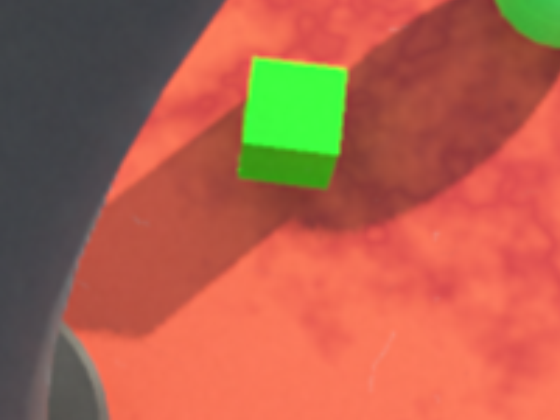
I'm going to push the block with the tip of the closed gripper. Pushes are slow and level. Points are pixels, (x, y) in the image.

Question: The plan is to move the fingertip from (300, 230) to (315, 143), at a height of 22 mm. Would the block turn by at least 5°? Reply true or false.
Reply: true
